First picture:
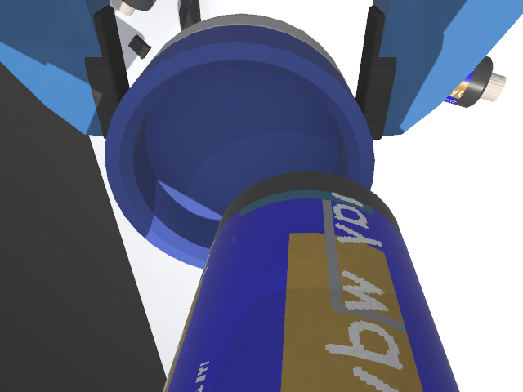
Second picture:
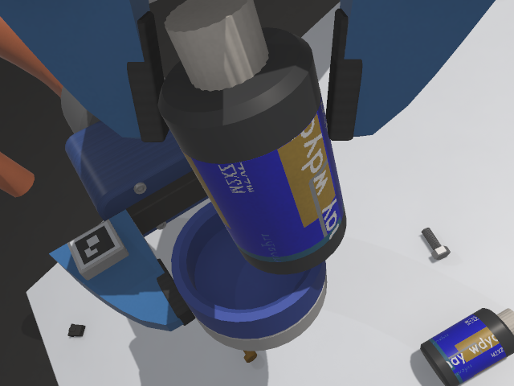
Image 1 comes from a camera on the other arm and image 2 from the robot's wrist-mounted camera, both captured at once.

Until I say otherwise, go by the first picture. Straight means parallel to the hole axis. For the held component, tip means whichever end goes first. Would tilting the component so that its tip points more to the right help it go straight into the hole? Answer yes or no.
no
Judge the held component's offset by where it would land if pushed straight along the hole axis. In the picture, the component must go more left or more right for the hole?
More left
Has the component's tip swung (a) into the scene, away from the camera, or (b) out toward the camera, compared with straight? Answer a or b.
a
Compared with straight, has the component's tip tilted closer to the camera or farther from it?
Farther from the camera.
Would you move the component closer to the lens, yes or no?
Yes
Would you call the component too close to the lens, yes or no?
No
